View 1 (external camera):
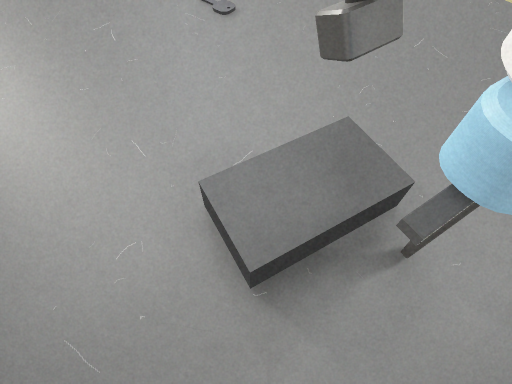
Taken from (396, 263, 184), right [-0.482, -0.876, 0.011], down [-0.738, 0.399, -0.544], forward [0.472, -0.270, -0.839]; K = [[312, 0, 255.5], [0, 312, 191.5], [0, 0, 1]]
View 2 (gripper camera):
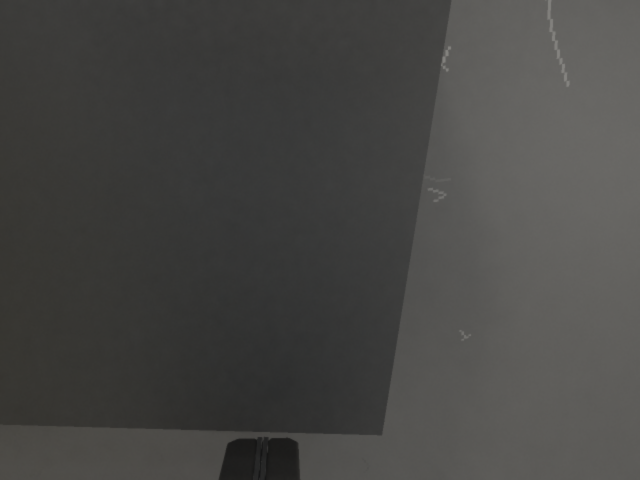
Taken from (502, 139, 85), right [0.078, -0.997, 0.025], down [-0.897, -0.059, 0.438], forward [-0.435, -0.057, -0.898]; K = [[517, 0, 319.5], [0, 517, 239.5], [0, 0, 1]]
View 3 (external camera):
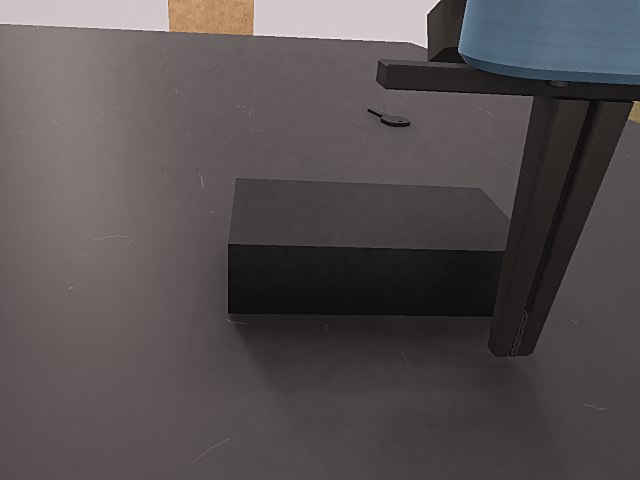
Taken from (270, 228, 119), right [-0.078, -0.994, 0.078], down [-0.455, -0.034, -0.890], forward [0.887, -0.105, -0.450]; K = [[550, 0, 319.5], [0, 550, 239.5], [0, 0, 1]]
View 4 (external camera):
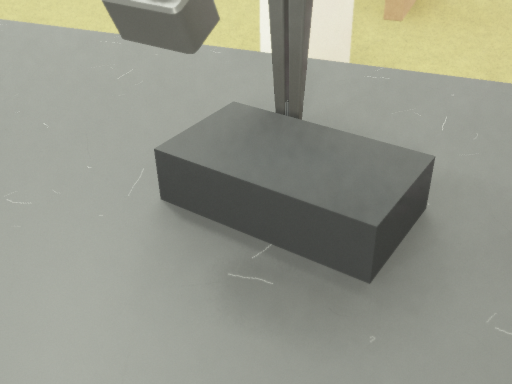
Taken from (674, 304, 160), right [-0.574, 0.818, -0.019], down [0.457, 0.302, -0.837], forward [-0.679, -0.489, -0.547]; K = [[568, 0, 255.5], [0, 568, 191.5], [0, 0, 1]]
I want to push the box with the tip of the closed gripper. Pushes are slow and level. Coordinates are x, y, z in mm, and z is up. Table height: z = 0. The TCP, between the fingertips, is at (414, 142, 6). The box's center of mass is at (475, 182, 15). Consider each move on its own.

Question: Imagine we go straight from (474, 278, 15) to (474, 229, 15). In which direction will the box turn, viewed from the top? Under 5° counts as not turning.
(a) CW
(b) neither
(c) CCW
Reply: b

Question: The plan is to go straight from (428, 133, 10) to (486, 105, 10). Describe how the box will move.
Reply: It slides, and turns counterclockwise by about 30° (seen from above).

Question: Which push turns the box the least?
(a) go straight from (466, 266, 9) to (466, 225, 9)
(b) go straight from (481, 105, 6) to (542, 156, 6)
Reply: (a)

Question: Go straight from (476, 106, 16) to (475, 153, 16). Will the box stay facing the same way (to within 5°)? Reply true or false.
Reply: true

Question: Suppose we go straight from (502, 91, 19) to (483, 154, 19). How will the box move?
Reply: It slides along with almost no turn.

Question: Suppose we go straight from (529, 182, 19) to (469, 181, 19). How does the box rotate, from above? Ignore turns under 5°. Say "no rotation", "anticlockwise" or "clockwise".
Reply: no rotation

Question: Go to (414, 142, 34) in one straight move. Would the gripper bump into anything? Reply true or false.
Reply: false

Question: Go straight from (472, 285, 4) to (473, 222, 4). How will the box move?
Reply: It slides along with almost no turn.
